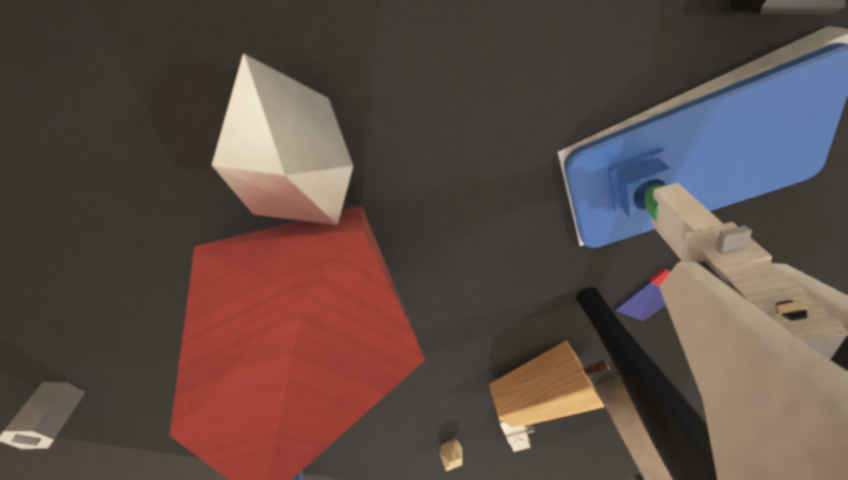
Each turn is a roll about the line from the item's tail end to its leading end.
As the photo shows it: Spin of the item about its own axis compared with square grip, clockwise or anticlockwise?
Anticlockwise

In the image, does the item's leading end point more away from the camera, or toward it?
Away

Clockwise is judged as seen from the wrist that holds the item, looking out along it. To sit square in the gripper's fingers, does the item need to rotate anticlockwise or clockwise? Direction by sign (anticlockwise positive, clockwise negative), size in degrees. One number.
-24
